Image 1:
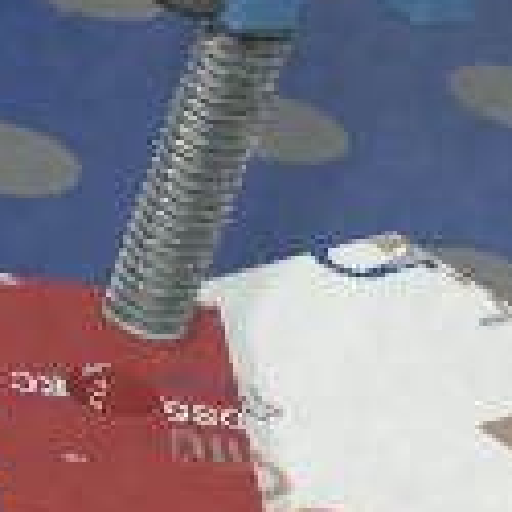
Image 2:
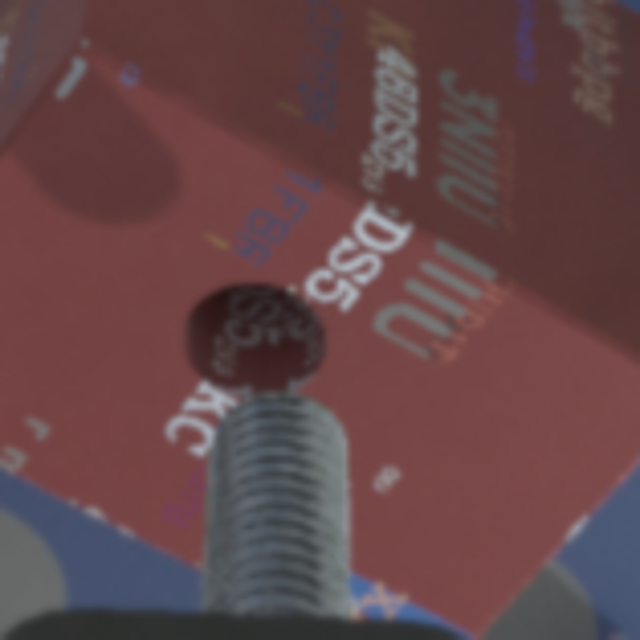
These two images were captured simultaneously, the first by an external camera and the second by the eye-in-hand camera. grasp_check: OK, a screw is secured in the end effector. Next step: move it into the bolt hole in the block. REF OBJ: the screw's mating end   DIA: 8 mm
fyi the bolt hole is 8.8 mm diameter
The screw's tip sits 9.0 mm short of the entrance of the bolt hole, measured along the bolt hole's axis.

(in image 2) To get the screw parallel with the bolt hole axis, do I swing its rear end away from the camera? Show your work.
If it were straight, the screw would be seen about 41° from end-on
It's seen about 36° from end-on
Its rear end leans 41 - 36 = 5° towards the camera, so its leading end points away from the camera
=> yes

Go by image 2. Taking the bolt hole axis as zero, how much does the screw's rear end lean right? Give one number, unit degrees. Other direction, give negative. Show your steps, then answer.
Leading end at (278, 445)
10 mm back along its center line: (276, 557)
If it were straight, that would be at (266, 570)
The difference has a component of 8.6 px right
At about 18.42 px/mm, that's 8.6 / 18.42 = 0.5 mm
Its rear end leans asin(0.5 / 10) = 3° that way, so its leading end points left
=> 3
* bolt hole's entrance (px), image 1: (112, 391)
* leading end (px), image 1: (143, 319)
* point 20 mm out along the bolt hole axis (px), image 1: (154, 202)
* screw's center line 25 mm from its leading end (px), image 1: (228, 79)
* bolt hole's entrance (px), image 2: (254, 340)
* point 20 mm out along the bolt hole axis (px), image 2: (228, 581)
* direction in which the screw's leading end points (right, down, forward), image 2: [-0.05, -0.36, 0.93]
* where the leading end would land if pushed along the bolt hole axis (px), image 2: (287, 343)
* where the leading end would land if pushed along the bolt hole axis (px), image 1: (124, 403)

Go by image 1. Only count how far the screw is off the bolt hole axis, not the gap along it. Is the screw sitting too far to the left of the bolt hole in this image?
No

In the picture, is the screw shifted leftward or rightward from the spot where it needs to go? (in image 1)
It's shifted rightward.

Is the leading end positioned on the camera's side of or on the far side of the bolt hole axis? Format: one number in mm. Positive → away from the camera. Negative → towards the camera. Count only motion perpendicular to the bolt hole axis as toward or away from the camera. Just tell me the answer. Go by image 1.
-1.5

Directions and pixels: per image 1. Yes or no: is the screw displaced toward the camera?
Yes
